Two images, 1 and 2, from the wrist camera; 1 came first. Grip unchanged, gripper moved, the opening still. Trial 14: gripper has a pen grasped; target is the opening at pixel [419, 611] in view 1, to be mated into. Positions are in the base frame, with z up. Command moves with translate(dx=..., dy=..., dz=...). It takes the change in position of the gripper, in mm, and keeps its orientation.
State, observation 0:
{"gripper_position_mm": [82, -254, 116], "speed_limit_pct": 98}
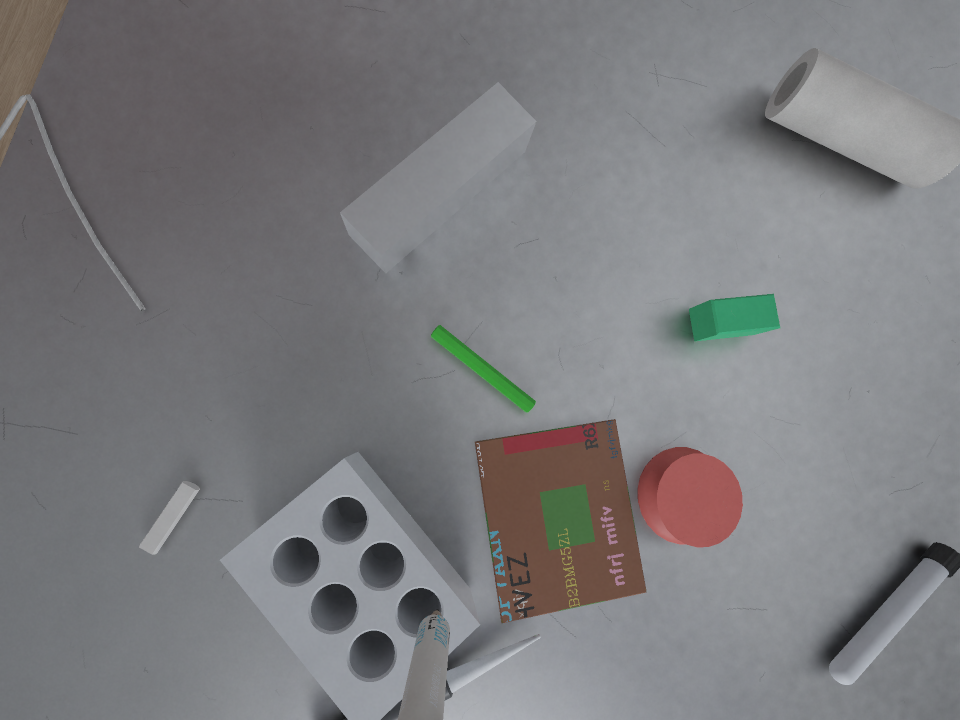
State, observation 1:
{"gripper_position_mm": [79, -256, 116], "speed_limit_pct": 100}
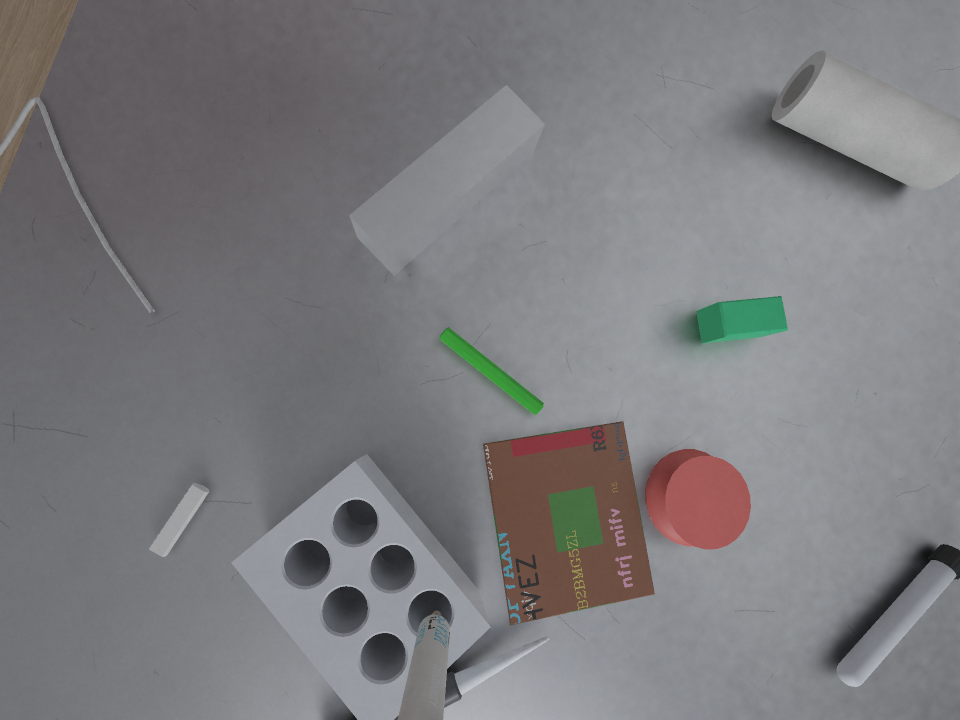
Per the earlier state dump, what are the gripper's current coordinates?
[79, -256, 116]

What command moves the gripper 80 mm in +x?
translate(dx=80, dy=0, dz=0)

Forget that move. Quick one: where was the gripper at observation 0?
[82, -254, 116]
